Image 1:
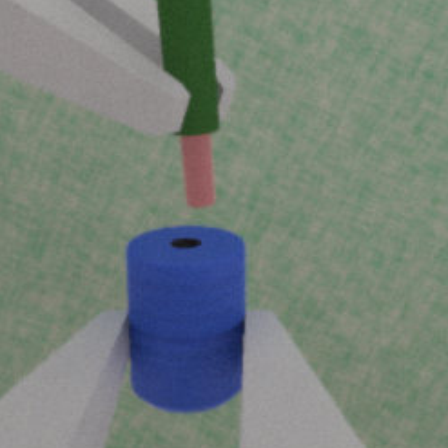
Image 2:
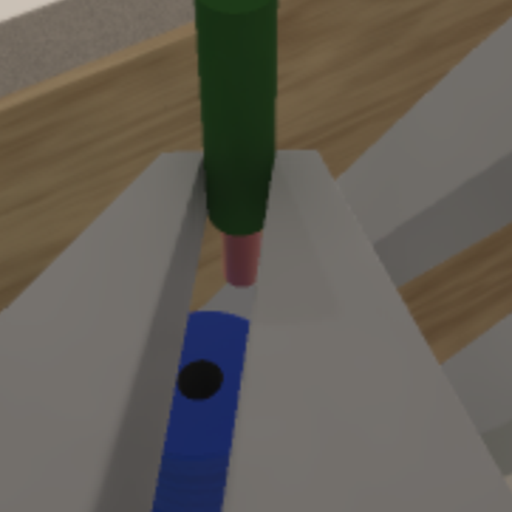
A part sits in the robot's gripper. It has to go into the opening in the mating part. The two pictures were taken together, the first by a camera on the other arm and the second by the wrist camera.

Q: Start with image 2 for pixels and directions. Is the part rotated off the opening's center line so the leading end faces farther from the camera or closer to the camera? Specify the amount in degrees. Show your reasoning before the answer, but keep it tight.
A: Leading end at [242, 271]
30 mm back along its center line: [237, 68]
If it were straight, that would be at [222, 58]
The difference has a component of 10.9 px closer to the camera
At about 7.49 px/mm, that's 10.9 / 7.49 = 1.5 mm
Its rear end leans asin(1.5 / 30) = 3° that way, so its leading end points farther from the camera
Answer: farther, 3 degrees
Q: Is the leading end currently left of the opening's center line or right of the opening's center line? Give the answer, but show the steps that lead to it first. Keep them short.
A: Leading end at [242, 271], opening at [200, 379]
Gap along the axis ≈ 8.5 mm
Pushed straight in, it lands at [246, 322]
Its miss has a component of 53.0 px right
Scale that way ≈ 9.5 px/mm
Offset = 53.0 / 9.5 = 5.6 mm
Answer: right
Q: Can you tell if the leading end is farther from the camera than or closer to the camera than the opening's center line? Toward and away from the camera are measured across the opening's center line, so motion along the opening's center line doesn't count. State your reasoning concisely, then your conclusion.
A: Image 2: leading end at [242, 271], opening at [200, 379]
Image 1: leading end at [200, 203], opening at [185, 243]
Let g be the gap along the axis, d the offset away from image 2's camera, and s the offset to the right in image 2
s ≈ 5.6 mm
In image 2 it looks 9.7 mm out along the axis: 0.57 g + 0.82 d - 0.03 s = 9.7
In image 1 it looks 5.4 mm out along the axis: 0.95 g - 0.17 d - 0.28 s = 5.4
Solving: g = 8.4 mm, d = 6.2 mm
Answer: farther
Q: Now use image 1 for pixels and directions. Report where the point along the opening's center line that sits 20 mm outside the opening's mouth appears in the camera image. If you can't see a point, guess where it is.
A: [182, 111]
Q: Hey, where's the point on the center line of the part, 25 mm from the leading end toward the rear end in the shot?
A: [185, 20]
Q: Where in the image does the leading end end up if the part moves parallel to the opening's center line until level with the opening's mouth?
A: [201, 261]
